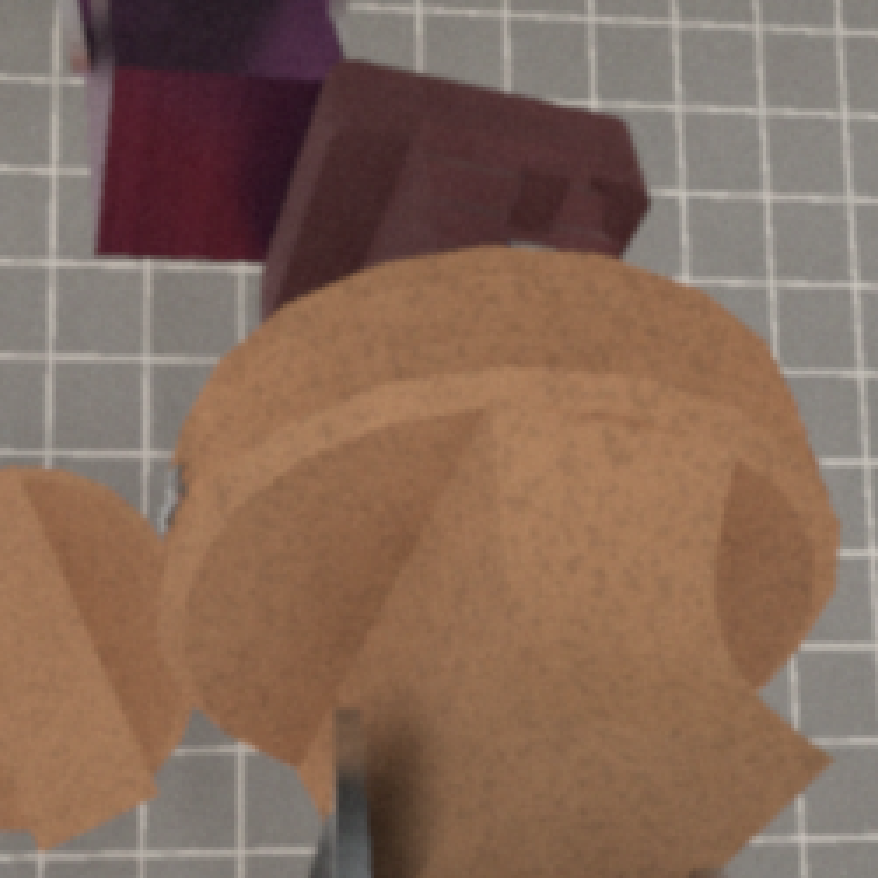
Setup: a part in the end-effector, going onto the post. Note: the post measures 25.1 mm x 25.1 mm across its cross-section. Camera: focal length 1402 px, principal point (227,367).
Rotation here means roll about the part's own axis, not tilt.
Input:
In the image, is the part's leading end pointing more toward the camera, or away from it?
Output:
Away
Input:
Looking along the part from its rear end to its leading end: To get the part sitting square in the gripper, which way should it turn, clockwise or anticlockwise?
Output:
Anticlockwise
